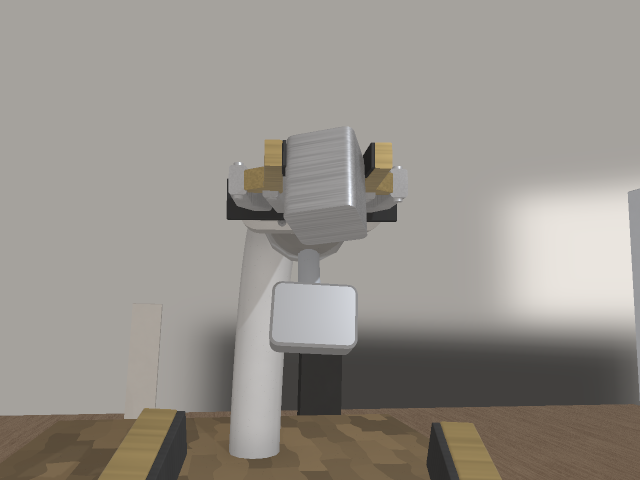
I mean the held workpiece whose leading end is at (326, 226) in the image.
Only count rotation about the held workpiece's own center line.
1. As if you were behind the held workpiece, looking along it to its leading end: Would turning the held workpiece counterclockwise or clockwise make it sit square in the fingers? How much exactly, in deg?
Counterclockwise, 19 degrees
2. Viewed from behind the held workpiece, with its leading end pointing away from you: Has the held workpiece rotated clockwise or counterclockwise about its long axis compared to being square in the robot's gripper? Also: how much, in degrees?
Clockwise, 19 degrees
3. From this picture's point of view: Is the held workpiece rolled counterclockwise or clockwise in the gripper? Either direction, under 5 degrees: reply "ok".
Counterclockwise
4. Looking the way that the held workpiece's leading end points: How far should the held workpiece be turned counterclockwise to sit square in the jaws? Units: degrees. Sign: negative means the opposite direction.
19
